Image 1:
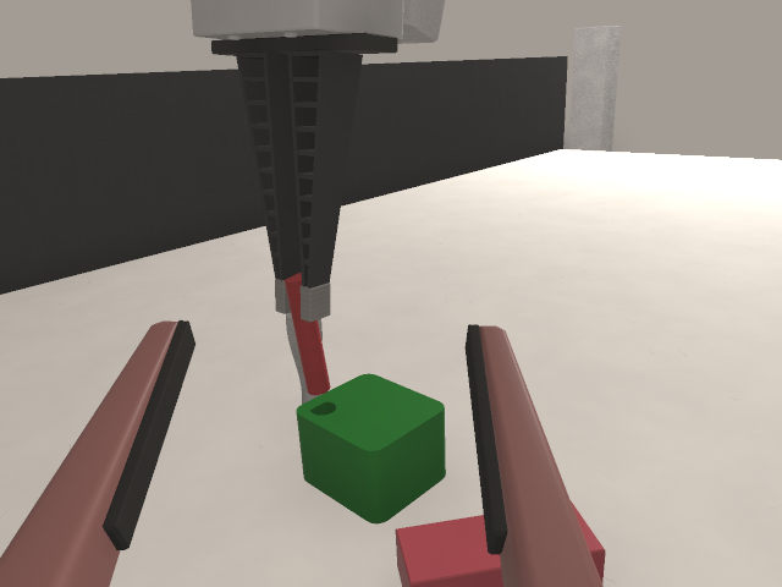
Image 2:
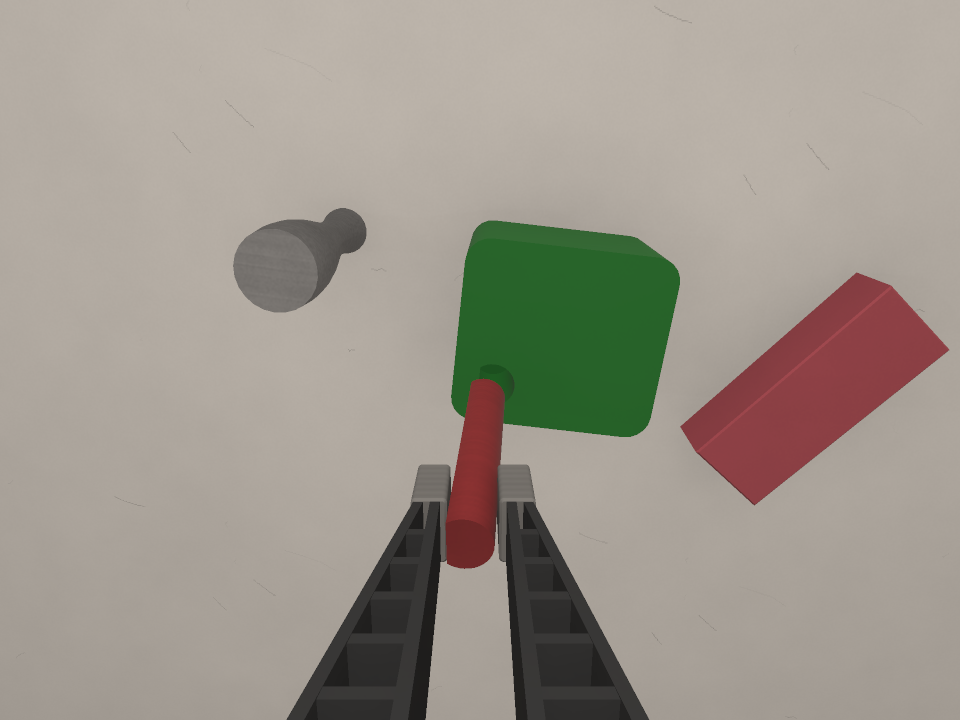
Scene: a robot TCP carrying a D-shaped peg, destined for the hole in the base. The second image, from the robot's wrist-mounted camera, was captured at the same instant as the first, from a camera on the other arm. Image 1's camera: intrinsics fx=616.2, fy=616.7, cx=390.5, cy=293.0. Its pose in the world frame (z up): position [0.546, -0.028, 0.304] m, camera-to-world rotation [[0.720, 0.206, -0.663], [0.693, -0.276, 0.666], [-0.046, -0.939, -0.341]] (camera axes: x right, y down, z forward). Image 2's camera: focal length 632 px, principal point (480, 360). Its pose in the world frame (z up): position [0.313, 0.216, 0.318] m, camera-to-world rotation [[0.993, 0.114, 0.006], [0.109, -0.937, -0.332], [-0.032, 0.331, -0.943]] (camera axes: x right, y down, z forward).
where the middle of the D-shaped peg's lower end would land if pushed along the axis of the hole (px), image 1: (320, 406)
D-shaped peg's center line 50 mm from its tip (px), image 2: (469, 505)
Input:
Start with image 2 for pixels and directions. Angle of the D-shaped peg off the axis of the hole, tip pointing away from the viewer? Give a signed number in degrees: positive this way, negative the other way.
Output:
-5
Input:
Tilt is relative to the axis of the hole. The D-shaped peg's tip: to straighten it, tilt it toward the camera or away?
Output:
Away, by 5°.
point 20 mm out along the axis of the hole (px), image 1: (320, 374)
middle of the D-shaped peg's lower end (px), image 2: (483, 397)
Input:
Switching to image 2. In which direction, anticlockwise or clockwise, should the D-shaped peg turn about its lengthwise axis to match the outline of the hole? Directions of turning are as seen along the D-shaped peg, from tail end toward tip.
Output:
clockwise
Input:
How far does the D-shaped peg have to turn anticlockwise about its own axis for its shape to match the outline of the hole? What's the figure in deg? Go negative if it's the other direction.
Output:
-6
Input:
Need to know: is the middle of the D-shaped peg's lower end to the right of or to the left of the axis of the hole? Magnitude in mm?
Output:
left, 2.3 mm
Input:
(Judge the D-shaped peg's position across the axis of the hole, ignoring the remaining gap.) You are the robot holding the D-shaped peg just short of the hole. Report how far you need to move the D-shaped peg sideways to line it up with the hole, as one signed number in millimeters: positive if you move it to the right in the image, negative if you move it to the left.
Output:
+2.3 mm
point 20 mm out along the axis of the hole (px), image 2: (491, 412)
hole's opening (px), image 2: (492, 385)
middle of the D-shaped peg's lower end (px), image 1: (318, 388)
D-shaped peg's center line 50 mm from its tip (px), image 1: (301, 301)
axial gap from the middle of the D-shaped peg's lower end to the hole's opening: 10.7 mm
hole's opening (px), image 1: (323, 408)
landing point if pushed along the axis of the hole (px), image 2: (484, 384)
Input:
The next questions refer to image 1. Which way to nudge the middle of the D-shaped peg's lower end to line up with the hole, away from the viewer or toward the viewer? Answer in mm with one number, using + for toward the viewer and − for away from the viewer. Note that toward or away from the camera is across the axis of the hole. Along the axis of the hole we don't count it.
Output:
1.9
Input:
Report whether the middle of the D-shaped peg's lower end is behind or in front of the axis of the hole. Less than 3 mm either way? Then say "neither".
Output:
neither
